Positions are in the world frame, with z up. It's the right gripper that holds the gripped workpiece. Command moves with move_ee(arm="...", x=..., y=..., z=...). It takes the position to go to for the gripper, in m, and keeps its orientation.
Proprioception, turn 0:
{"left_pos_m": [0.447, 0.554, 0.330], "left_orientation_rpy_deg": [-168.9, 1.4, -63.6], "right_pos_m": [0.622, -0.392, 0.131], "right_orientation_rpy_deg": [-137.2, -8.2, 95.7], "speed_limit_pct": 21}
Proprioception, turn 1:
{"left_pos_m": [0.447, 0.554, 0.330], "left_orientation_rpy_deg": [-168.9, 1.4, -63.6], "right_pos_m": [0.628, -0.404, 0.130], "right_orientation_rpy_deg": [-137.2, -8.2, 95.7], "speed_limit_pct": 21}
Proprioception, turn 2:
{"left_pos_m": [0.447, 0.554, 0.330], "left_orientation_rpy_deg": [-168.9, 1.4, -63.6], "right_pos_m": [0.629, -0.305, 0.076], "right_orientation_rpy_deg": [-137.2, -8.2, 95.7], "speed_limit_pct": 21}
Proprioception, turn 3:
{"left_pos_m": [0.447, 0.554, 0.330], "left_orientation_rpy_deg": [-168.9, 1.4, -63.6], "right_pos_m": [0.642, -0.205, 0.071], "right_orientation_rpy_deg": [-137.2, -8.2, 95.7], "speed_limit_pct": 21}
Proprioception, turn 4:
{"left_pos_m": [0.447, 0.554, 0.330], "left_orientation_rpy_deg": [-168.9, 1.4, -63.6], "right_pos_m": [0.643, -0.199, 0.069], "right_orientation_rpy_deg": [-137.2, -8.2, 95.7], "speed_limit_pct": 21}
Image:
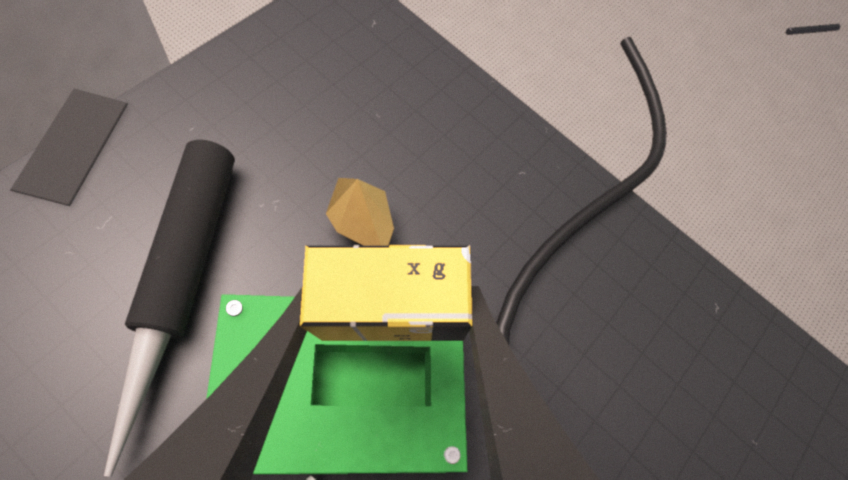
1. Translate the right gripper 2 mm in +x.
move_ee(arm="right", x=0.645, y=-0.199, z=0.069)
